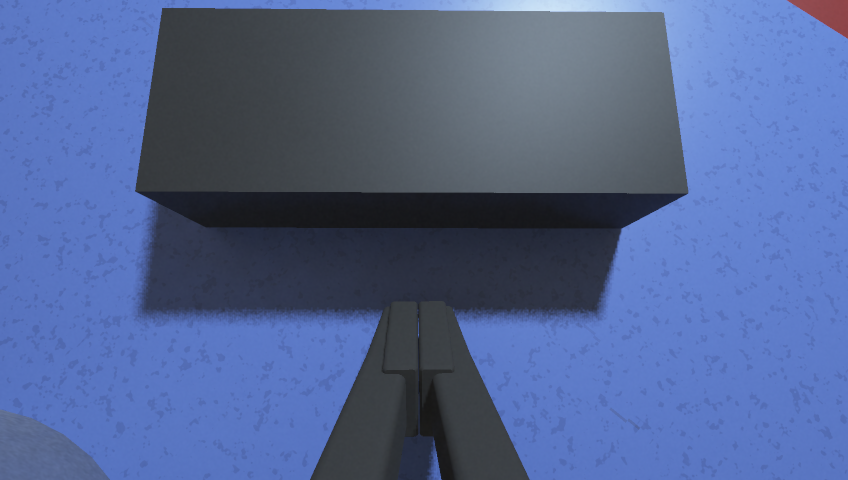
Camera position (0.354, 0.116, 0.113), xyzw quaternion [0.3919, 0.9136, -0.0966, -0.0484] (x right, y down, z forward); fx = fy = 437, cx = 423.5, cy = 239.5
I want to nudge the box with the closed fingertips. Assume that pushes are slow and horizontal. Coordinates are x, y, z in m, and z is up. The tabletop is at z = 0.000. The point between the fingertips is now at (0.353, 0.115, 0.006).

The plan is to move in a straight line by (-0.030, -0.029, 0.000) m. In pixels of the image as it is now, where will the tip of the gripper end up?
(416, 168)

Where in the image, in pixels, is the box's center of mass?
(415, 129)

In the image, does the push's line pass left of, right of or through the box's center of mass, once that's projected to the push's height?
Through it

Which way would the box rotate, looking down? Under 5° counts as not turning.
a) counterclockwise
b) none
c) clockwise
b

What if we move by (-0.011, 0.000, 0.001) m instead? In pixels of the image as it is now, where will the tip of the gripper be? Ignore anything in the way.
(450, 295)
